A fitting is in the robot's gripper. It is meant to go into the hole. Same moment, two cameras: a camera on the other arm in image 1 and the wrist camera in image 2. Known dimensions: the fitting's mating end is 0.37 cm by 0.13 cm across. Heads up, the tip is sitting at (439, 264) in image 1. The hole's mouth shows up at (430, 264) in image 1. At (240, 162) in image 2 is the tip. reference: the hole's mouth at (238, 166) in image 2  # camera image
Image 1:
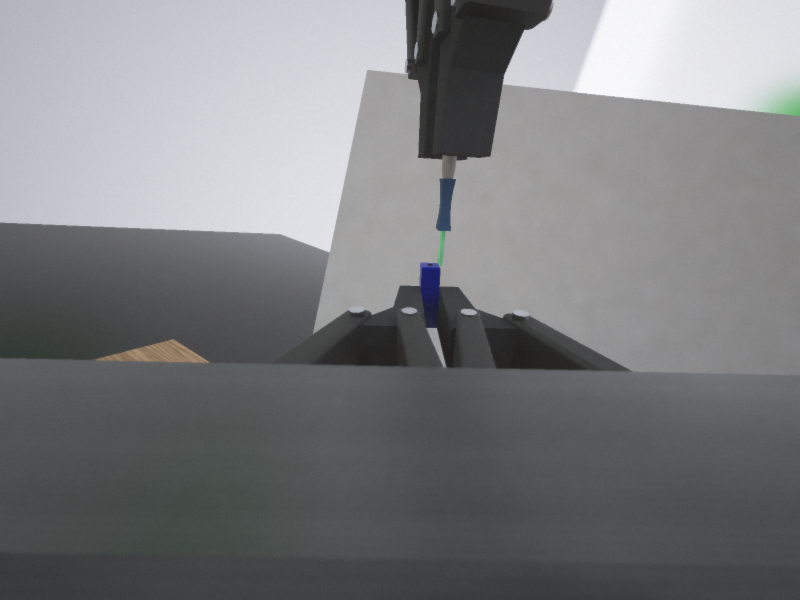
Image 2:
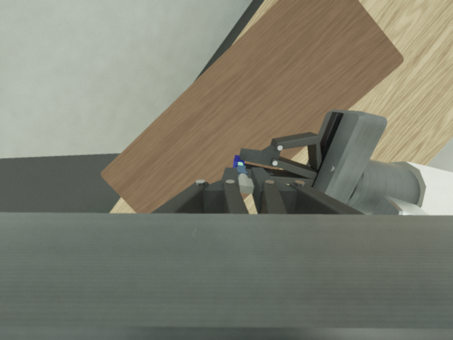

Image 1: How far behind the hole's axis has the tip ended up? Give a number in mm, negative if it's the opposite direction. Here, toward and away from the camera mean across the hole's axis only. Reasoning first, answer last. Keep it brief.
Image 1: tip at (439, 264), hole at (430, 264)
Image 2: tip at (240, 162), hole at (238, 166)
Let g be the gap along the axis, d the offset away from image 1's camera, and s the offset to the right in image 1
s ≈ 3.7 mm
In image 1 it looks 0.2 mm out along the axis: 0.98 g + 0.2 d = 0.2
In image 2 it looks 1.4 mm across the axis (right is positive): -0.95 d + 0.32 s = 1.4
Solving: g = 0.3 mm, d = -0.2 mm
=> -0.2
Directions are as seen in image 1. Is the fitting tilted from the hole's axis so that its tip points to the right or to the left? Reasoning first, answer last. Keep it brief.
Tip at (439, 264)
30 mm back along its center line: (447, 180)
If it were straight, that would be at (444, 180)
The difference has a component of 2.6 px to the right
At about 2.89 px/mm, that's 2.6 / 2.89 = 0.9 mm
Its tail end leans asin(0.9 / 30) = 2° that way, so its tip points to the left
=> Left
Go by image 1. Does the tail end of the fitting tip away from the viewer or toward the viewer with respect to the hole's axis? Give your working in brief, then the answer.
If it were straight, the fitting would be seen about 79° from end-on
It's seen about 76° from end-on
Its tail end leans 79 - 76 = 3° toward the viewer, so its tip points away from the viewer
=> Toward
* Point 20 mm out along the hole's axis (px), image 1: (432, 210)
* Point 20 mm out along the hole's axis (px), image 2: (238, 174)
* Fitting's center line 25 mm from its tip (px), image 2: (242, 172)
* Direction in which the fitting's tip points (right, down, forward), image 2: [0.00, -0.32, 0.95]
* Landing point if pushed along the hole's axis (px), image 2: (240, 162)
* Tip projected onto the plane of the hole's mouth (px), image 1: (439, 265)
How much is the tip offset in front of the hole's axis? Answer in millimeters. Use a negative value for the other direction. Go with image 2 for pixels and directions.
3.4
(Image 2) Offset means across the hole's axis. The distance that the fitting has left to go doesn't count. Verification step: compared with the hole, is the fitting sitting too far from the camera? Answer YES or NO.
NO
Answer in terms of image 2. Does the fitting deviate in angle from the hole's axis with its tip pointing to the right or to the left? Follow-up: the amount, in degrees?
4 deg left
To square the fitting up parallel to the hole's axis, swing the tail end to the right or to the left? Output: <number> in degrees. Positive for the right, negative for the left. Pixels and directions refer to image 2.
-4
